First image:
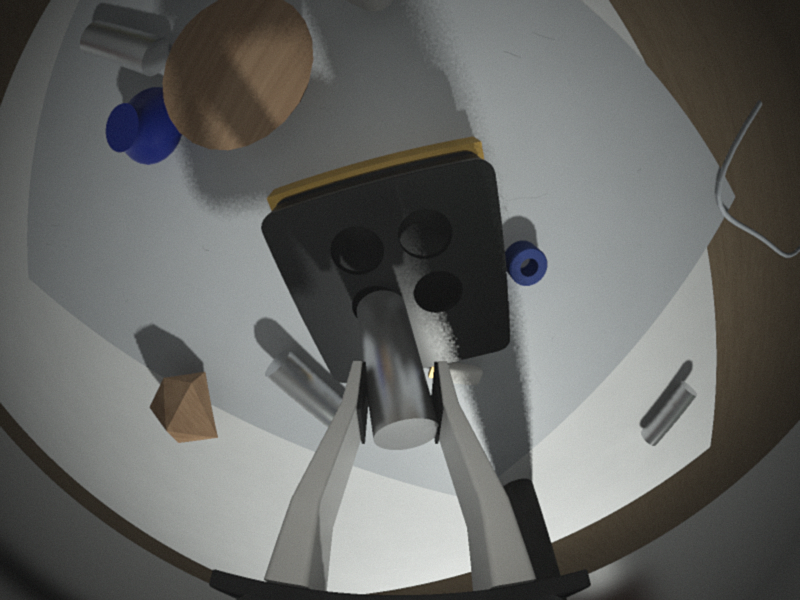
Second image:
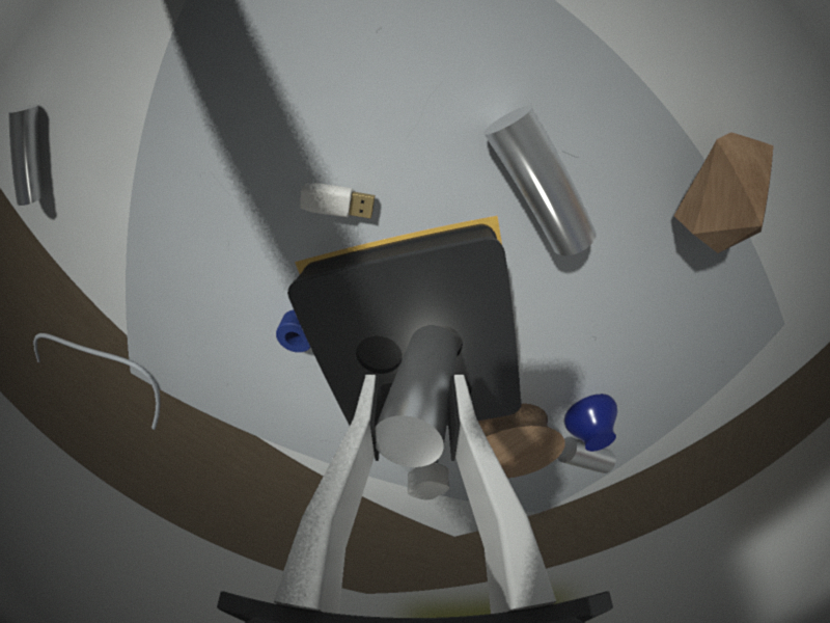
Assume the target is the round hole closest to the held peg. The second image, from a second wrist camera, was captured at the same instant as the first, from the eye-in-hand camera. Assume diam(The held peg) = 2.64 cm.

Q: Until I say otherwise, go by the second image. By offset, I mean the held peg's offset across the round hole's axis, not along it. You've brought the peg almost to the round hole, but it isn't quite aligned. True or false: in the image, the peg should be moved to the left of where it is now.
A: False

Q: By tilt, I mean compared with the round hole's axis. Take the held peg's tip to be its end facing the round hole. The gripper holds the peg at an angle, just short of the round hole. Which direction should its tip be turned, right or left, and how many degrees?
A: Left, 7.0 degrees

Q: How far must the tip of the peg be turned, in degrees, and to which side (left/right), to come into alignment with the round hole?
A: 7.0 degrees, left

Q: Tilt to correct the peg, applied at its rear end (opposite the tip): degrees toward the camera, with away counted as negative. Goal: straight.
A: -6.6°

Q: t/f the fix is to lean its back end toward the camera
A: false

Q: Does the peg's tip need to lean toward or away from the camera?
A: It needs to lean toward the camera.
